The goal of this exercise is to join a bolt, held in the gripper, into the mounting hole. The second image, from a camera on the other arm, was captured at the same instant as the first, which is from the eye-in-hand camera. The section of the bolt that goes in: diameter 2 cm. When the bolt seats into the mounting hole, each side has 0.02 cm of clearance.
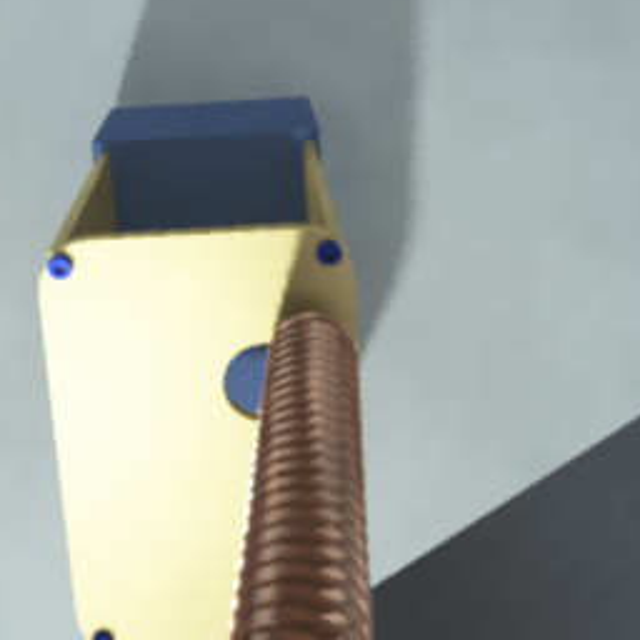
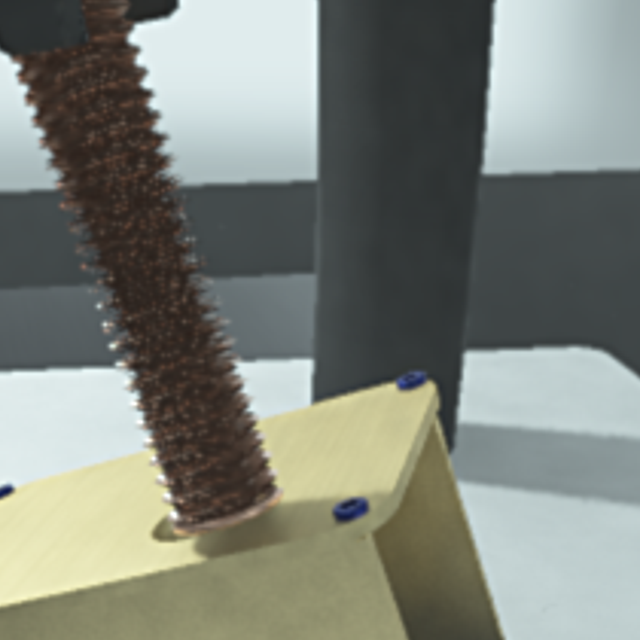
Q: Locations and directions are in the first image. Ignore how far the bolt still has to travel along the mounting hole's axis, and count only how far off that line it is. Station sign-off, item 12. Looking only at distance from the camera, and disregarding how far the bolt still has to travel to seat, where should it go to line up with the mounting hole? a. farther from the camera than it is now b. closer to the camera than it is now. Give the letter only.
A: a
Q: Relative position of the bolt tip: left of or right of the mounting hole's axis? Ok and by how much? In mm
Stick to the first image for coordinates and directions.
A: Right, 11 mm
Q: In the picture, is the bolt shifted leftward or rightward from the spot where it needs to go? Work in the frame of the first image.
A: It's shifted rightward.
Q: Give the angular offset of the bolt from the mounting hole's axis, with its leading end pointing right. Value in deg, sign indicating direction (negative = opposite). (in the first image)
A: 7
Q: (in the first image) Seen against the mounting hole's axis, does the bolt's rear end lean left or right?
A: Left
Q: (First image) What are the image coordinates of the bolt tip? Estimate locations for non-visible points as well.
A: [313, 350]
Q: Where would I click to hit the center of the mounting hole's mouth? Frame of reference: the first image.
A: [266, 383]
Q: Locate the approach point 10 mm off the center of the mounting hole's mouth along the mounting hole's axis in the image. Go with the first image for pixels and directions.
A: [268, 413]
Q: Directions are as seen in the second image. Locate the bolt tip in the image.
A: [229, 514]
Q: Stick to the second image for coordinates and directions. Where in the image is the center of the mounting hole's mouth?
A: [203, 514]
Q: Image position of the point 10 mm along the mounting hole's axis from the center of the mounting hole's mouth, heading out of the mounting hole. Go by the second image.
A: [183, 463]
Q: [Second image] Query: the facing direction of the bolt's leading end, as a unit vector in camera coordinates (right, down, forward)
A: [0.31, 0.91, 0.27]
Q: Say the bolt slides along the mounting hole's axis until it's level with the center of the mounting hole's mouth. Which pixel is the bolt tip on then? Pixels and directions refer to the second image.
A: [235, 530]
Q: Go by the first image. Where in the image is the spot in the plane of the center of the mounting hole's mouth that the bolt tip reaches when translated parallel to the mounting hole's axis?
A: [311, 342]
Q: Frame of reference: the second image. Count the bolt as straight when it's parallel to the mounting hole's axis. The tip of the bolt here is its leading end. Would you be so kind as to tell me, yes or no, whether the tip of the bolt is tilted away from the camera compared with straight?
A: No
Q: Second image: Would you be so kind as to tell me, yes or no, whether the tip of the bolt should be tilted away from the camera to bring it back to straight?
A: Yes
